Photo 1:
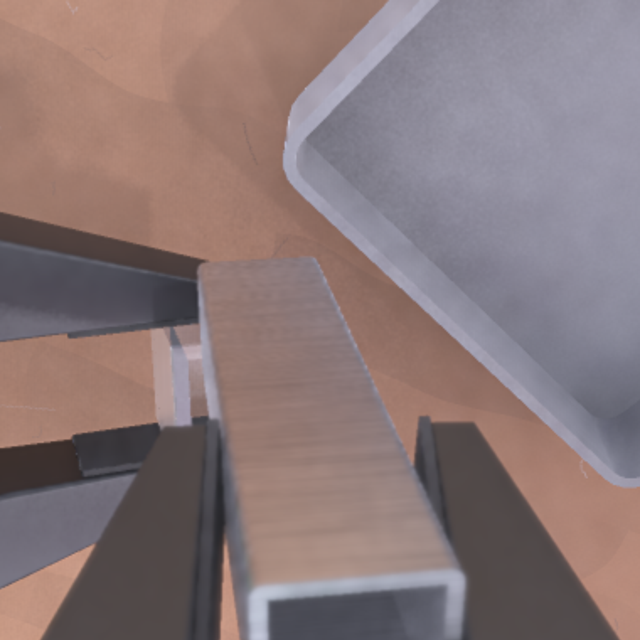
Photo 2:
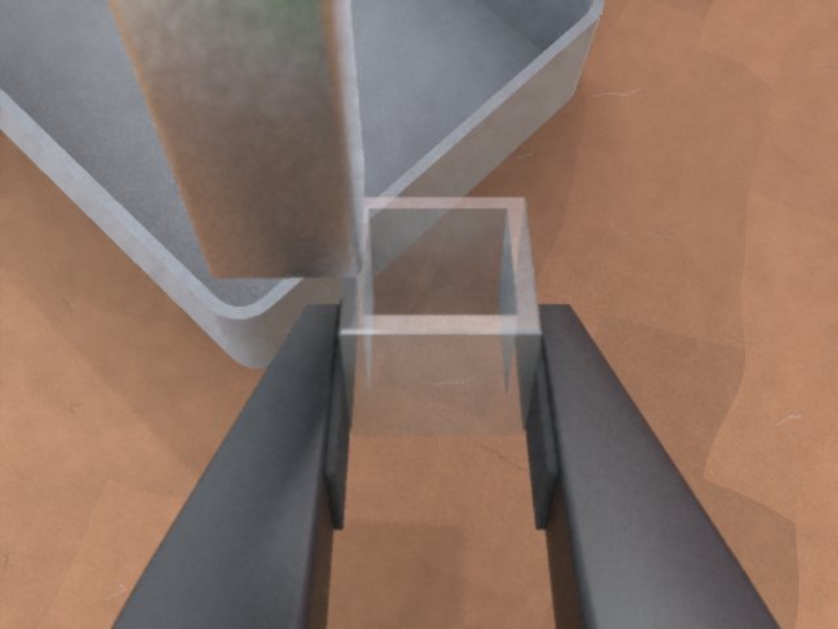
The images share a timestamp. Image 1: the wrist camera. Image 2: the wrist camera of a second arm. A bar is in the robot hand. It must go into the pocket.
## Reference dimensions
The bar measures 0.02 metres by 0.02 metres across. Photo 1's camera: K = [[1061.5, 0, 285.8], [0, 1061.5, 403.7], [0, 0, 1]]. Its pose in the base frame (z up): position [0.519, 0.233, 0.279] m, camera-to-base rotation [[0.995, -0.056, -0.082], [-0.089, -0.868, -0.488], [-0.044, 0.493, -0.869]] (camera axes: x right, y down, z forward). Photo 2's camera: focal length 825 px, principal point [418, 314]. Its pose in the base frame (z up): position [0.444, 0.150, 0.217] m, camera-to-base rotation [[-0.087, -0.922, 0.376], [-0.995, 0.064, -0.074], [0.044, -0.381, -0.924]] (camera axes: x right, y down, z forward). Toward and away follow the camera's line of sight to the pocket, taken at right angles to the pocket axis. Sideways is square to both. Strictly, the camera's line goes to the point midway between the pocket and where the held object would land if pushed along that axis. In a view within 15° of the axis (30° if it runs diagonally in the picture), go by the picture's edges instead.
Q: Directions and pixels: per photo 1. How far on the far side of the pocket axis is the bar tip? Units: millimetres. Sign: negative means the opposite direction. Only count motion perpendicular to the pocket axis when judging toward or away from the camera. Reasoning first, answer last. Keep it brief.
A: Photo 1: leading end at [259, 316], pocket at [247, 406]
Photo 2: leading end at [290, 218], pocket at [439, 258]
Let g be the gap along the axis, d the offset away from photo 1's camera, and s the offset to the right in photo 1
s ≈ 9.7 mm
In photo 1 it looks -12.5 mm out along the axis: 0.5 g + 0.87 d - 0.04 s = -12.5
In photo 2 it looks -20.5 mm across the axis (right is positive): 0.88 d - 0.47 s = -20.5
Solving: g = 7.3 mm, d = -18.1 mm
So: -18.1
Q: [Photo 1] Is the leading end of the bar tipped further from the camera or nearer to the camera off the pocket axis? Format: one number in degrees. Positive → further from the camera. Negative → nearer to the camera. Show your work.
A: Leading end at [259, 316]
50 mm back along its center line: [300, 464]
If it were straight, that would be at [352, 460]
The difference has a component of 20.6 px nearer to the camera
At about 6.5 px/mm, that's 20.6 / 6.5 = 3.2 mm
Its rear end leans asin(3.2 / 50) = 4° that way, so its leading end points further from the camera
So: 4
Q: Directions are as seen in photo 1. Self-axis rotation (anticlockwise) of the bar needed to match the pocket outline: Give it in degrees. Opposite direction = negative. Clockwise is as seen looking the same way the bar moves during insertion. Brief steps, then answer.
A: Across its leading end, its midline runs from [199, 319] to [318, 312]
Matched to the pocket, that would run from [199, 319] to [318, 313]
So it's rolled about 1° anticlockwise
So: -1
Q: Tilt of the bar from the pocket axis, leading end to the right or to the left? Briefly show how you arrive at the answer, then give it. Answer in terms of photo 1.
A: Leading end at [259, 316]
50 mm back along its center line: [300, 464]
If it were straight, that would be at [352, 460]
The difference has a component of 47.2 px to the left
At about 7.87 px/mm, that's 47.2 / 7.87 = 6.0 mm
Its rear end leans asin(6.0 / 50) = 7° that way, so its leading end points to the right
So: Right
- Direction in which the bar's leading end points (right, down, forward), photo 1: [-0.13, -0.45, 0.89]
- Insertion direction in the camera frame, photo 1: [-0.26, -0.44, 0.86]
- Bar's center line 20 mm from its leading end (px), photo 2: [267, 109]
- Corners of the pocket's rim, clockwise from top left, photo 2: [368, 208], [507, 208], [518, 314], [362, 314]
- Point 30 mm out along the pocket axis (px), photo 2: [443, 77]
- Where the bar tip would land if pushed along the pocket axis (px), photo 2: [296, 255]
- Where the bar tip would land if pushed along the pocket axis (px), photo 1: [249, 300]
